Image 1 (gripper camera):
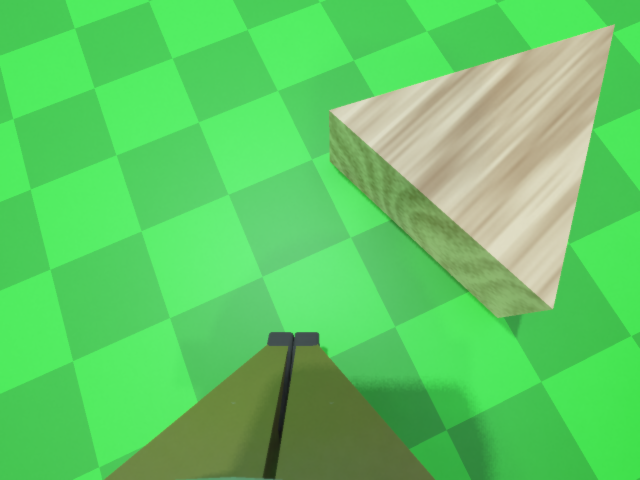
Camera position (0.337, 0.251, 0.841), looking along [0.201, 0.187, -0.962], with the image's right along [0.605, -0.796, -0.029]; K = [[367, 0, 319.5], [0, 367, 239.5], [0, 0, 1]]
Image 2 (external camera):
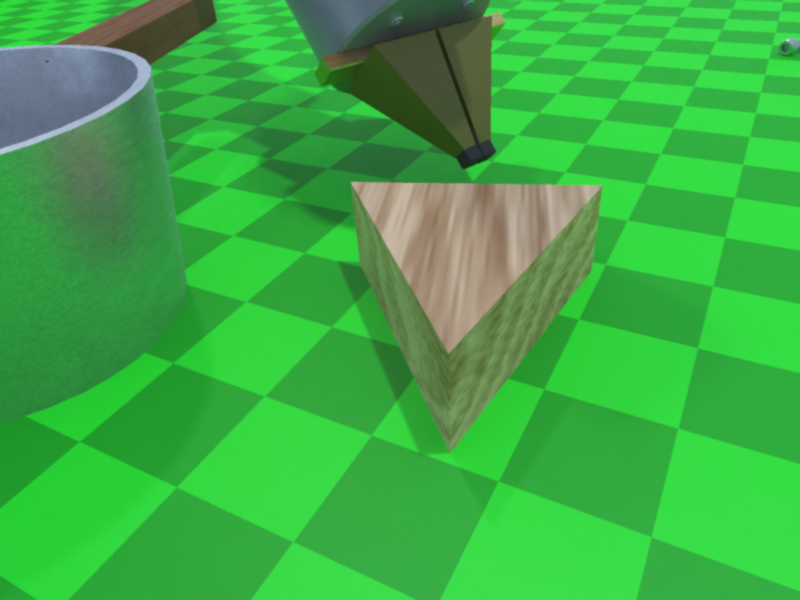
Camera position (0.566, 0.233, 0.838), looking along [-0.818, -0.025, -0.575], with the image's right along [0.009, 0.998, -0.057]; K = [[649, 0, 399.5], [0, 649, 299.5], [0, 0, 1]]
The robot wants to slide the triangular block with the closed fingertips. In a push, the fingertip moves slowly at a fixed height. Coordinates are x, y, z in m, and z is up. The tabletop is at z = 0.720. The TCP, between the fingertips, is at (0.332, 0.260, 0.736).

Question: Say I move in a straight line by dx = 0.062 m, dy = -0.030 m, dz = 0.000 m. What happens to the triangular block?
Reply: It slides, and turns counterclockwise by about 25° (seen from above).

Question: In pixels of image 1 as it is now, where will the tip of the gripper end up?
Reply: (504, 229)

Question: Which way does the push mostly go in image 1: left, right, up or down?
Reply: right

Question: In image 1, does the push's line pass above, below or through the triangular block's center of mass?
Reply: Below it

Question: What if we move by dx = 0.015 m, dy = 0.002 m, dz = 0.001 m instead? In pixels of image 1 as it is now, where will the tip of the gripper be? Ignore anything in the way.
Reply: (321, 291)
